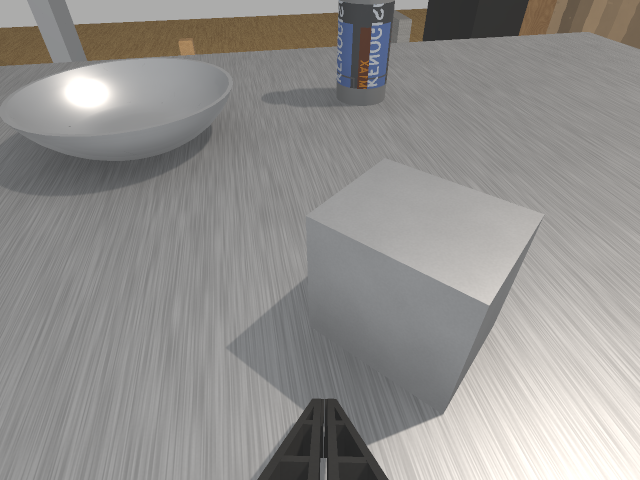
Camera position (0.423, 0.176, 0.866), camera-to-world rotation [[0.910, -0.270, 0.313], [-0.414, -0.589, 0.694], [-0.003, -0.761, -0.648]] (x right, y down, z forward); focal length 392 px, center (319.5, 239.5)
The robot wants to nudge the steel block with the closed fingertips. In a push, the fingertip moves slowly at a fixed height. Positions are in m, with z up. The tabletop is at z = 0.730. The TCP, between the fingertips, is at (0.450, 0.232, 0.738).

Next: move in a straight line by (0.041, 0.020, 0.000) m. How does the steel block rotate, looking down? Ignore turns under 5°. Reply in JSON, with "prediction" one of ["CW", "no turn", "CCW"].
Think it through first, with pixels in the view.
The push goes from (324, 412) to (395, 325).
In the view, it goes mostly up.
The center of mass is at (412, 277). Projected to the push's height, it's at (404, 312).
The push's line passes through the center of mass.
Pushing up, through the center of mass, slides it with almost no turn.
Answer: {"prediction": "no turn"}

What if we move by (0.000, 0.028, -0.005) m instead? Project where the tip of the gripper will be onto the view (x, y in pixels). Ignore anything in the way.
(293, 354)

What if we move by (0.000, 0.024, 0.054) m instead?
(289, 248)
